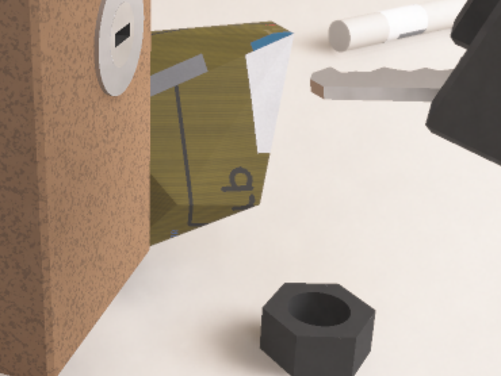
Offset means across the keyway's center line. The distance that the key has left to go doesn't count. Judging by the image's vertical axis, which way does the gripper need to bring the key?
Up

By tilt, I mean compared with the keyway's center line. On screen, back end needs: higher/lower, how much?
Lower, 6°

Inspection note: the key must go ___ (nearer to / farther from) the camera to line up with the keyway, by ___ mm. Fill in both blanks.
Farther from, 12.5 mm
